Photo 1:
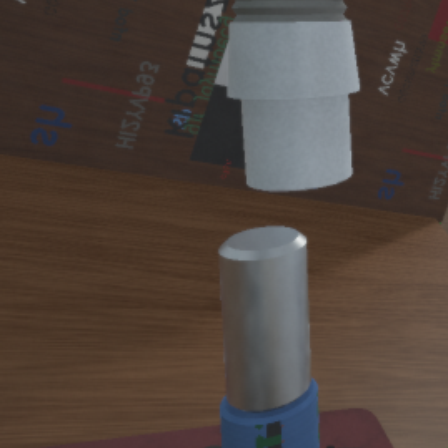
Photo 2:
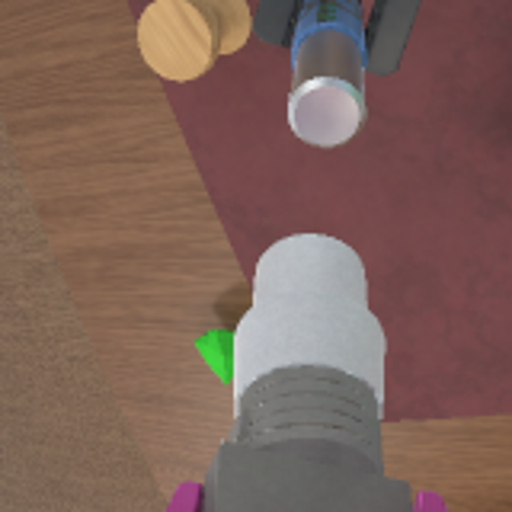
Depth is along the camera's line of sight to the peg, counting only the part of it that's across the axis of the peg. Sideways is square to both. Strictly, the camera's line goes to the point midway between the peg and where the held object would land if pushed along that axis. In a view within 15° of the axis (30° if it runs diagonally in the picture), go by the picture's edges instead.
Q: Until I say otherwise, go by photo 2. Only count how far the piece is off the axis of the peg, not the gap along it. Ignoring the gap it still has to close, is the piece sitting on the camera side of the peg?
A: No
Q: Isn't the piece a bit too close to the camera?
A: No
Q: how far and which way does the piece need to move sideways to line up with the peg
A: 1 mm right
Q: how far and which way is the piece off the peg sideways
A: 1 mm left
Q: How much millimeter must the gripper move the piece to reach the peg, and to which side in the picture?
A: 1 mm to the right
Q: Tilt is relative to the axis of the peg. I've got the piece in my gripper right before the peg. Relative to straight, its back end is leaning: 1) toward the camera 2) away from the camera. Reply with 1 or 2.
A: 2
